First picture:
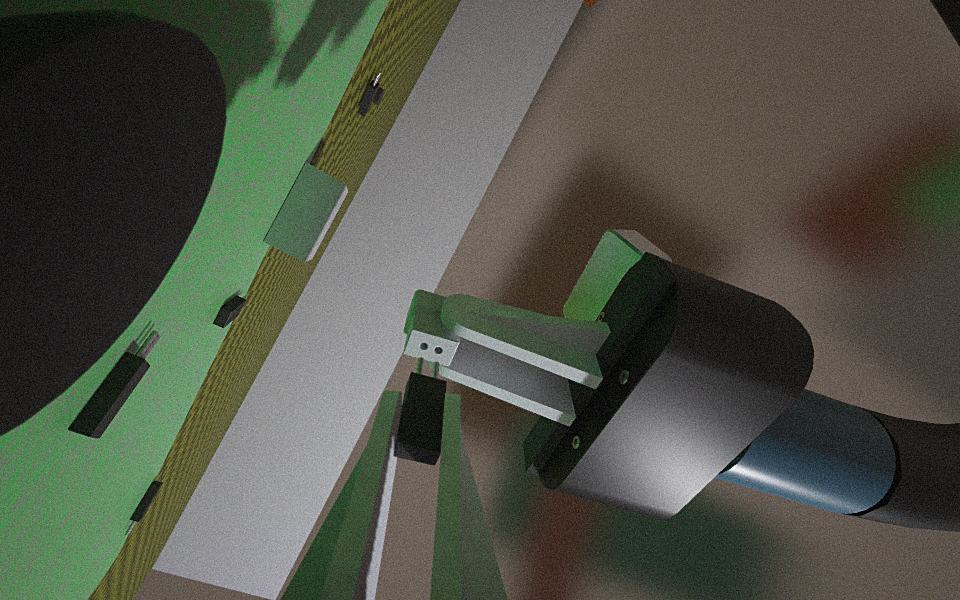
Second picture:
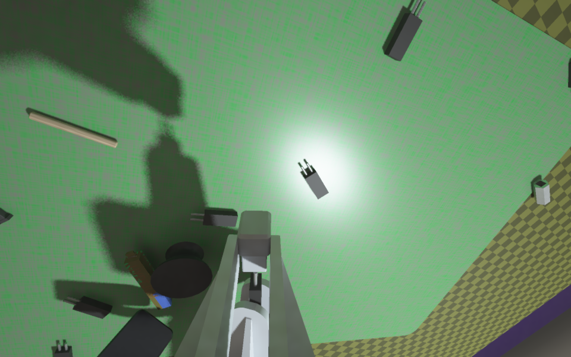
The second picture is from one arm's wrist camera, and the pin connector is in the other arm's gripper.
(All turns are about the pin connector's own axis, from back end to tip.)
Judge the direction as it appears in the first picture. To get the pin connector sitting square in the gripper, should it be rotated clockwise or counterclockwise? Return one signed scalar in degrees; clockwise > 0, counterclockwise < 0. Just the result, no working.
-15
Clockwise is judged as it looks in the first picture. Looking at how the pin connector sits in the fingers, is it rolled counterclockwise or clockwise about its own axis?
Clockwise
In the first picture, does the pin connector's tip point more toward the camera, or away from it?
Away
